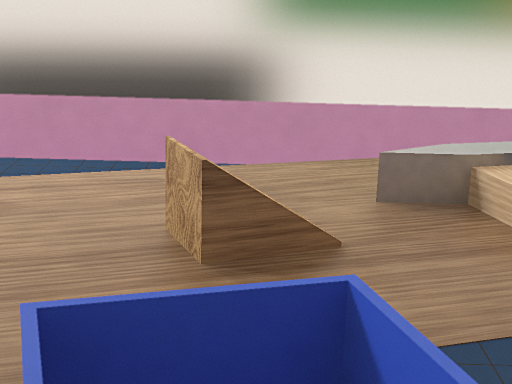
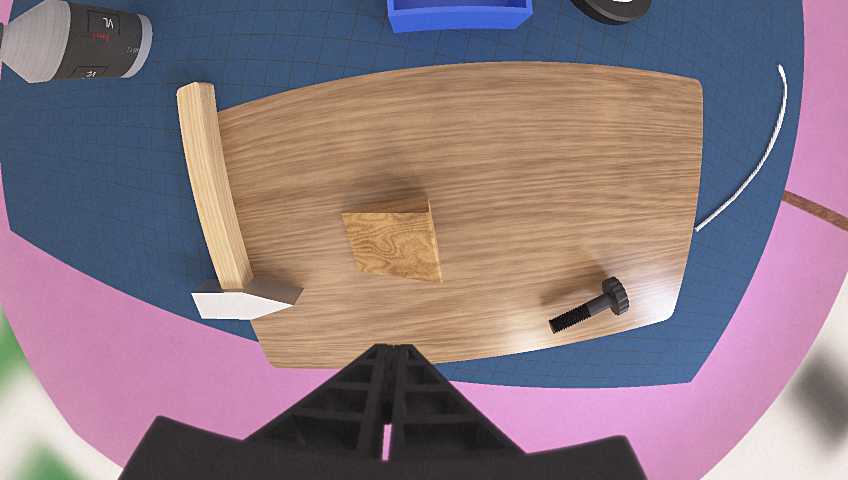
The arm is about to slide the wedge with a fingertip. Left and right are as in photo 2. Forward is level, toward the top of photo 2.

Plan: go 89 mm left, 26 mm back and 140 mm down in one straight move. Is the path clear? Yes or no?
Yes
